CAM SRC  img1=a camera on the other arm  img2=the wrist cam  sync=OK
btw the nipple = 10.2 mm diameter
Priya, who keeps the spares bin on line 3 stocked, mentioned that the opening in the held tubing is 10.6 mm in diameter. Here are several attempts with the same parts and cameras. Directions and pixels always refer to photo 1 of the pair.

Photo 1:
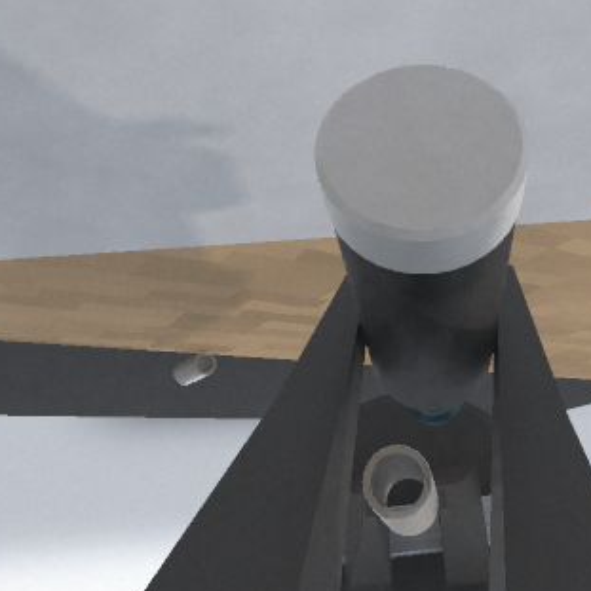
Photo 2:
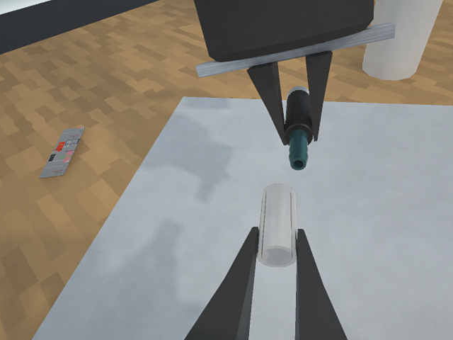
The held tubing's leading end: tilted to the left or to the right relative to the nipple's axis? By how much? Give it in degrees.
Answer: 2° left

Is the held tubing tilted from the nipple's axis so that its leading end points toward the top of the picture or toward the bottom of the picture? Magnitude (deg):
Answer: 0°

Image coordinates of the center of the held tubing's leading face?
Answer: [397, 481]

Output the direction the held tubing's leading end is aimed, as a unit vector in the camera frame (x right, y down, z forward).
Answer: [-0.09, -0.52, -0.85]

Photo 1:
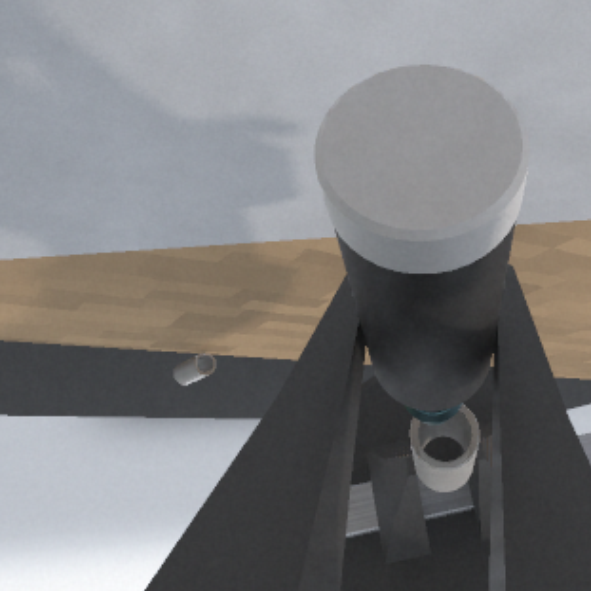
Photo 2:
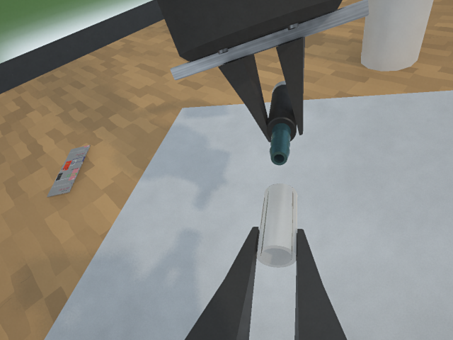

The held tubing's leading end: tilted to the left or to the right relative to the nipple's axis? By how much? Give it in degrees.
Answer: 0°

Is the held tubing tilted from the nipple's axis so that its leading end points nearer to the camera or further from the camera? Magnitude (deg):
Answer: 1° nearer

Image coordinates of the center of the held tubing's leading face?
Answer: [444, 433]

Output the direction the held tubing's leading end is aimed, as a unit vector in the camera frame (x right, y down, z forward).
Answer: [-0.04, -0.51, -0.86]

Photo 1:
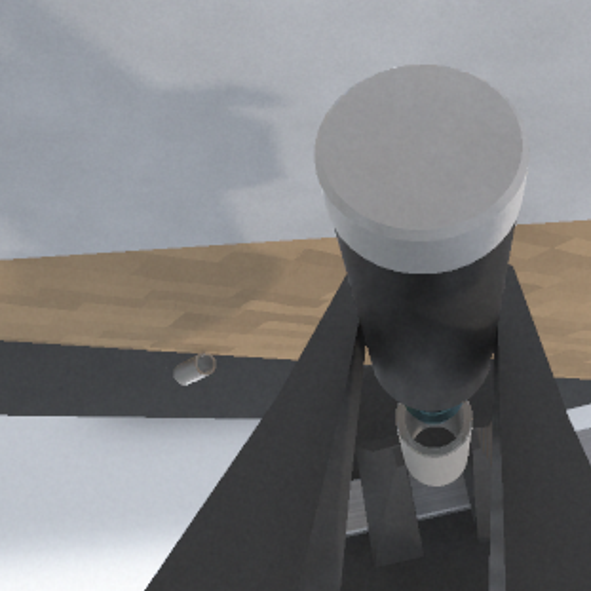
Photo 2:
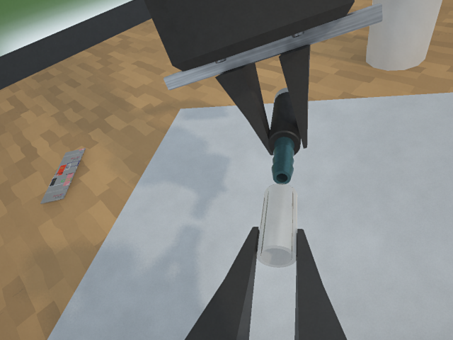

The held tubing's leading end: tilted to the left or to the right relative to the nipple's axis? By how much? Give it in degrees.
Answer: 0°

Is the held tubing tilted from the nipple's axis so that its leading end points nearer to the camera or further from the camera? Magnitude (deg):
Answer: 0°

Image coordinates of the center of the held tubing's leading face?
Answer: [434, 416]

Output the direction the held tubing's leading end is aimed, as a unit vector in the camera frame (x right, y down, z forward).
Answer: [-0.05, -0.53, -0.85]

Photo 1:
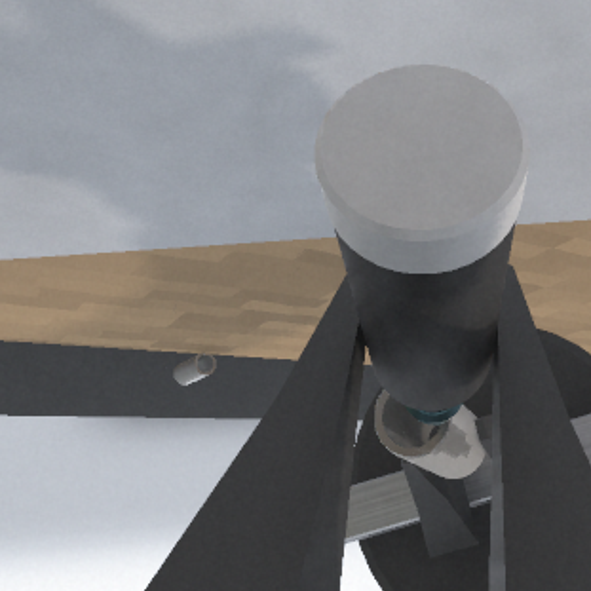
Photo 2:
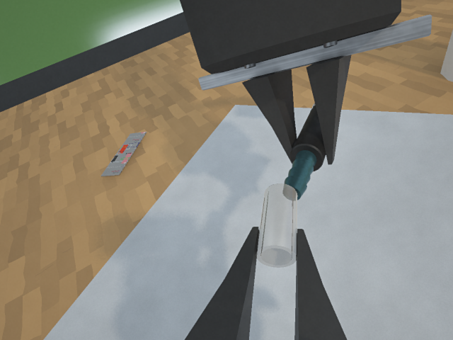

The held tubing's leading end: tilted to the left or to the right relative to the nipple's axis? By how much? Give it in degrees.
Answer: 14° left

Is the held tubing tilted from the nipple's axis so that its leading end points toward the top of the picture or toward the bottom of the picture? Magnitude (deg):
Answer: 3° down

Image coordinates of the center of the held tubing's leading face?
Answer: [411, 414]

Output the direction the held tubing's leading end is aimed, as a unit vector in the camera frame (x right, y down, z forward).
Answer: [-0.30, -0.46, -0.84]

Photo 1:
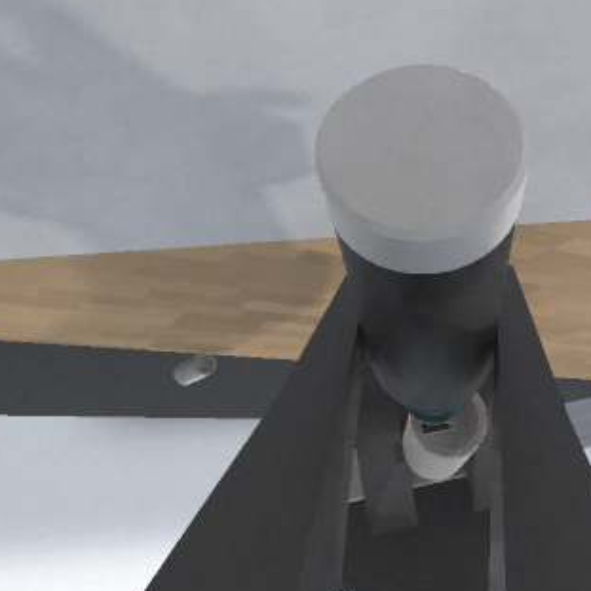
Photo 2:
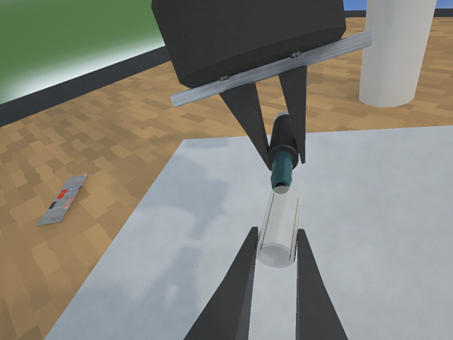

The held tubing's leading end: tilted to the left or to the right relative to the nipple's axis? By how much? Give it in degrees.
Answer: 6° right

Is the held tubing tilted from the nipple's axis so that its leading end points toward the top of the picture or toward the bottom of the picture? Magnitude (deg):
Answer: 3° down

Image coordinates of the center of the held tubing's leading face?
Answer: [449, 417]

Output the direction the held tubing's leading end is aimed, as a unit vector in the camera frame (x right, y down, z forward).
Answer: [0.05, -0.49, -0.87]
